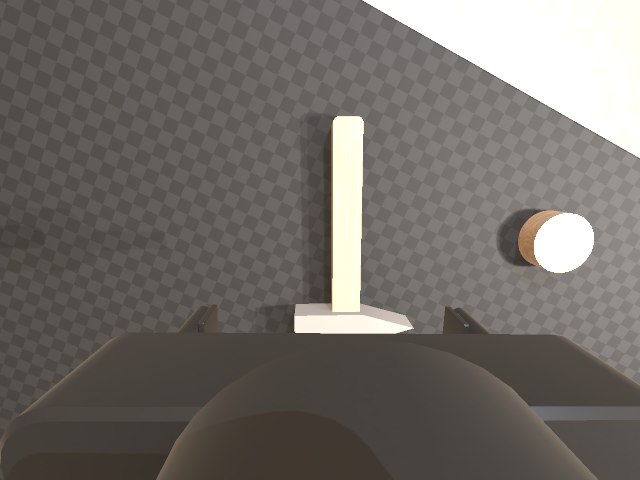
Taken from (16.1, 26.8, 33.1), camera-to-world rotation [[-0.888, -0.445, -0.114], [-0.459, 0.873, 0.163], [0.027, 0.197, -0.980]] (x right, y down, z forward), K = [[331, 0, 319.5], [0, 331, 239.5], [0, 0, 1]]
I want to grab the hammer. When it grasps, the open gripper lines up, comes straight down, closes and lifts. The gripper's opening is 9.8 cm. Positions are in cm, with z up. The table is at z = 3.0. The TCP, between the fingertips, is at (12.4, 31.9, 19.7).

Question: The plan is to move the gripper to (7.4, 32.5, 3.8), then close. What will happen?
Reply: It swings in the fingers, since they grip too far from its center of mass.
